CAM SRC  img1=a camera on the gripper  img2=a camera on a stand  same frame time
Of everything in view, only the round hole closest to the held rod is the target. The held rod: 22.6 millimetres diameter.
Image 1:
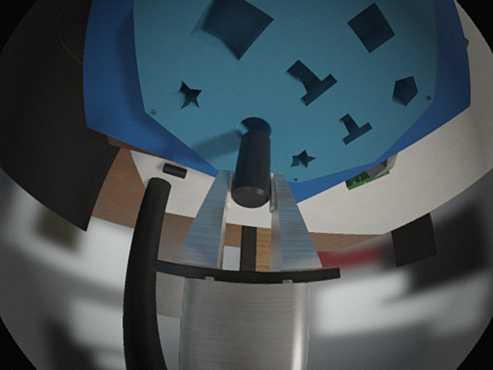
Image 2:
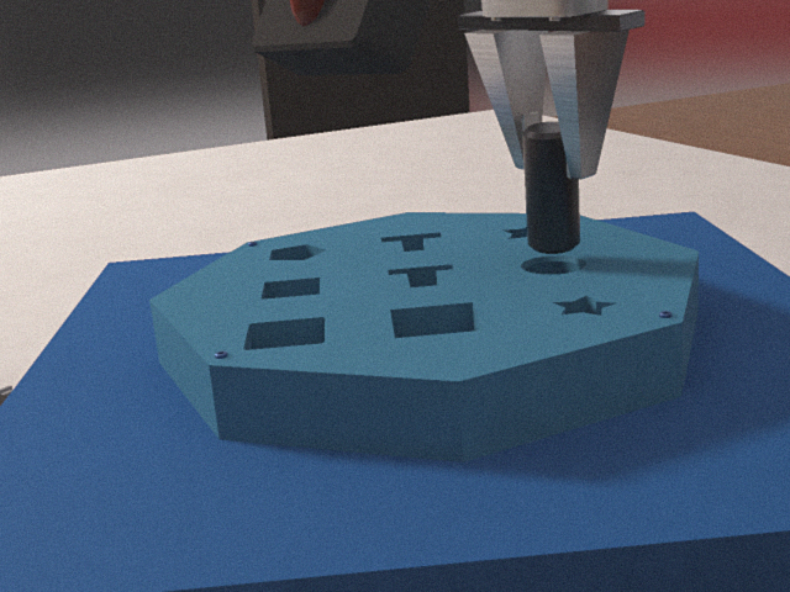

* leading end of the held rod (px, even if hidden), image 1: (256, 140)
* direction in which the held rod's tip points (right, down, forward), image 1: [0.11, -0.81, 0.57]
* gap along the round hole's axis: 7.3 mm
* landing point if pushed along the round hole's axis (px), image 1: (256, 134)
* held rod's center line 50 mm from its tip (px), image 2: (550, 133)
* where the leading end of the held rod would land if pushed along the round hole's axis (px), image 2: (554, 262)
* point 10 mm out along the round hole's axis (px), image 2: (552, 242)
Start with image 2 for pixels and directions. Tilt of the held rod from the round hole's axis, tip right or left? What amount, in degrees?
0°
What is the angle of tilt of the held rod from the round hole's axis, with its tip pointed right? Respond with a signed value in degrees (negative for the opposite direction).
0
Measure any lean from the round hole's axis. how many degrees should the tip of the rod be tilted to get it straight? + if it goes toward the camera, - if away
+5°
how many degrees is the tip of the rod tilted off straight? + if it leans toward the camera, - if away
-5°
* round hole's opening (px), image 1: (253, 130)
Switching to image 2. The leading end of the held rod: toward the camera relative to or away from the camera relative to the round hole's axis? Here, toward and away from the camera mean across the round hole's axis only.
away
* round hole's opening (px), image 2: (553, 264)
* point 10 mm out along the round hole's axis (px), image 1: (253, 139)
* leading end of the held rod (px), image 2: (554, 246)
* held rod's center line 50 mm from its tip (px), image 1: (249, 196)
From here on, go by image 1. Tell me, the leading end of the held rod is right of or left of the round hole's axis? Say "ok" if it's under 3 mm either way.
ok
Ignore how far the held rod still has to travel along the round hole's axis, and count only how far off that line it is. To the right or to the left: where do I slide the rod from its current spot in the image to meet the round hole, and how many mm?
To the left, 2.2 mm
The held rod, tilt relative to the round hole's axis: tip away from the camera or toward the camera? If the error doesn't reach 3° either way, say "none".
away
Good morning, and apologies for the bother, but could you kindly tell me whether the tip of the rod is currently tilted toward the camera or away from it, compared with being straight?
Away
